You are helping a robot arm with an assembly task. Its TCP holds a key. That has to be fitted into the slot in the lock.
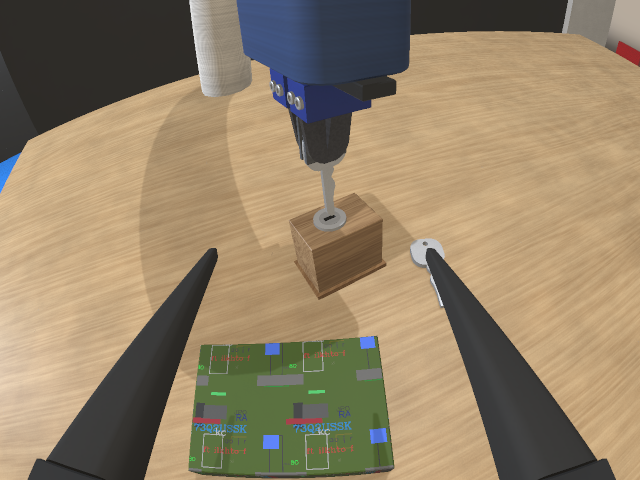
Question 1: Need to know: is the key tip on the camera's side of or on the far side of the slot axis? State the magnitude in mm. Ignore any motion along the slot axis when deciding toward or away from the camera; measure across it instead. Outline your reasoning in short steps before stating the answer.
Leading end at (332, 213), slot at (329, 217)
Gap along the axis ≈ 6.2 mm
Pushed straight in, it lands at (332, 221)
Its miss has a component of 4.4 px towards the camera
Scale that way ≈ 1.09 px/mm
Offset = 4.4 / 1.09 = 4.0 mm
Answer: 4.0 mm to the camera's side

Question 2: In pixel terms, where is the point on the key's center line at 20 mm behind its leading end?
(329, 186)

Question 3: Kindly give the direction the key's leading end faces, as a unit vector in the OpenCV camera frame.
[0.10, 0.72, 0.68]

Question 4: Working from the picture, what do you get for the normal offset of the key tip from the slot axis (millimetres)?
4.4
